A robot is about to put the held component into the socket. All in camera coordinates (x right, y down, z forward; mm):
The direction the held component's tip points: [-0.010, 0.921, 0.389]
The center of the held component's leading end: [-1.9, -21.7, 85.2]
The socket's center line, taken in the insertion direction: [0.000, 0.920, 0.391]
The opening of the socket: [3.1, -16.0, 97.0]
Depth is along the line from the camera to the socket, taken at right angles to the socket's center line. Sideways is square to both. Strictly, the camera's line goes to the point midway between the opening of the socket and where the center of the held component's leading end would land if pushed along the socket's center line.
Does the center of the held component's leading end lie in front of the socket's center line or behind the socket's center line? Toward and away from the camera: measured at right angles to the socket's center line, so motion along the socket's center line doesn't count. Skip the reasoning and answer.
In front
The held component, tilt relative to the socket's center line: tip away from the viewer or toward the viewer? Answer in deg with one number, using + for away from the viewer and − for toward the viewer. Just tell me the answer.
0
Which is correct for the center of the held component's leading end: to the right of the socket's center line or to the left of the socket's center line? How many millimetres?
Left, 5.0 mm
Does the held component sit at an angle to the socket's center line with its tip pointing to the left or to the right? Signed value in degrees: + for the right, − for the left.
-1
